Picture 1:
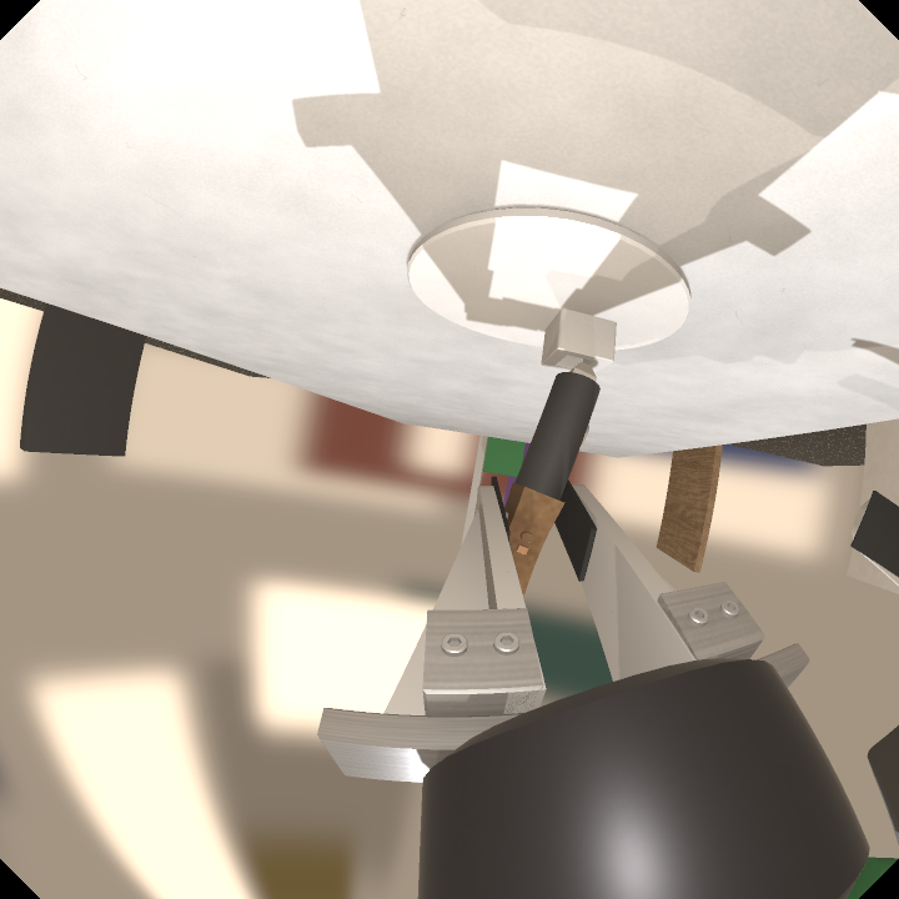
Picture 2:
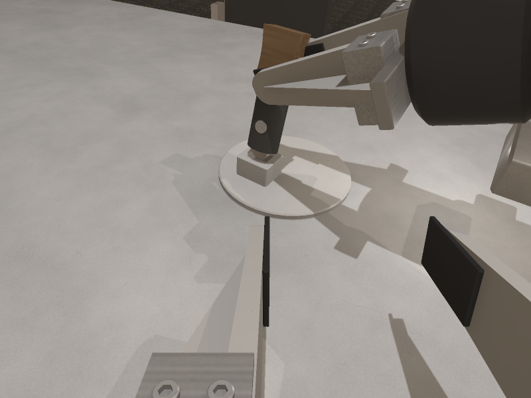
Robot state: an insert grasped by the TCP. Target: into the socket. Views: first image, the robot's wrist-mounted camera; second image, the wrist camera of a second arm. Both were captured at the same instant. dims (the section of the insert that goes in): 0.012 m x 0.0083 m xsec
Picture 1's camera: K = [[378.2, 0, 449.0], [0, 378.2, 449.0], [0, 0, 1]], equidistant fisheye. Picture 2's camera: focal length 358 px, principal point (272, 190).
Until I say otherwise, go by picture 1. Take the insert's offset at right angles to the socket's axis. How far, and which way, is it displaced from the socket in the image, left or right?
3 mm right
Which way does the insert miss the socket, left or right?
right
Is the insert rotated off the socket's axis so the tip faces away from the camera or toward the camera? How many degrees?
4.9 deg away
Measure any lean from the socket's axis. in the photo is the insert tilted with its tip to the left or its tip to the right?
right
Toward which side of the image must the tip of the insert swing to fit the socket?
Left
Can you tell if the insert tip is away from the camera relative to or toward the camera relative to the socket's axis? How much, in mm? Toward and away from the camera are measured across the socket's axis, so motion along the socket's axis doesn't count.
1 mm toward
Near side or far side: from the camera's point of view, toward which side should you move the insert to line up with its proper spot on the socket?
Far side
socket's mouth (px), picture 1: (575, 363)
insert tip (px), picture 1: (583, 365)
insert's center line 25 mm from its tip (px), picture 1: (560, 431)
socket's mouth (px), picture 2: (260, 155)
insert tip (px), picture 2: (260, 157)
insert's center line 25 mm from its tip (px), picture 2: (268, 120)
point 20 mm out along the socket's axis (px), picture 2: (261, 128)
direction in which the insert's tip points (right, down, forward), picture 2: [-0.21, 0.86, 0.47]
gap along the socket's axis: 1 mm
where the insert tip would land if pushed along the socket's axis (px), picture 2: (260, 158)
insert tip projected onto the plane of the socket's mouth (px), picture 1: (583, 363)
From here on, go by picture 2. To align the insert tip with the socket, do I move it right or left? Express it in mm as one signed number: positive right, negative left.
0
